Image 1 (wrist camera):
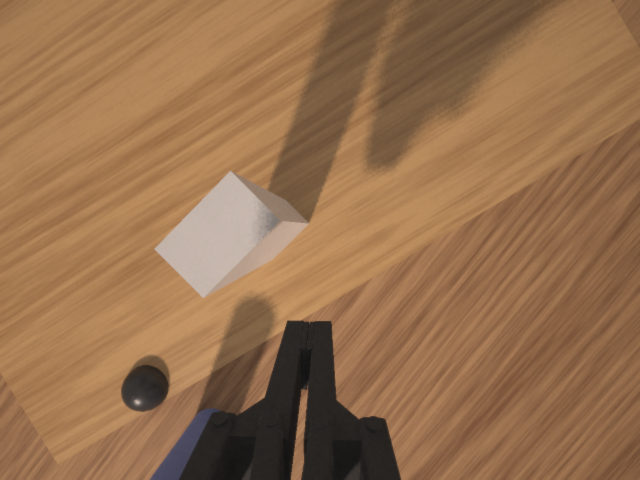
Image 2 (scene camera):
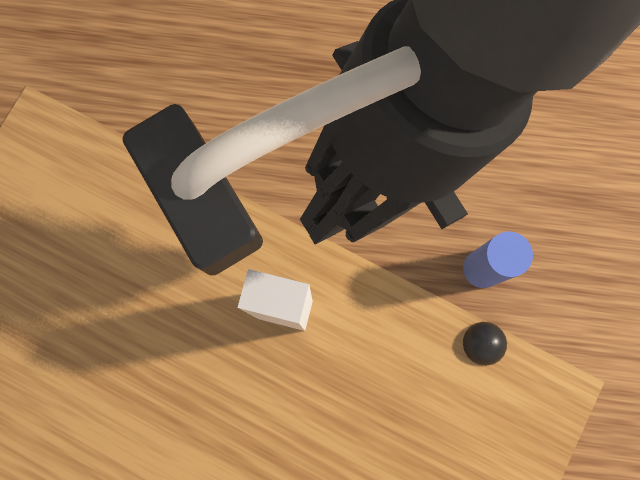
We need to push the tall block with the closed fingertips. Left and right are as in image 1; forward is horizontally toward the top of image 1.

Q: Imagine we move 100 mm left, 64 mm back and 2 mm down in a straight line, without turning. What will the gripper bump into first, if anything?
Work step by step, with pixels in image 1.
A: Path of the gripper's tip: [309, 340] to [97, 471]
Height above the table: 90 mm to 87 mm
Nothing is in the way.
Answer: Nothing
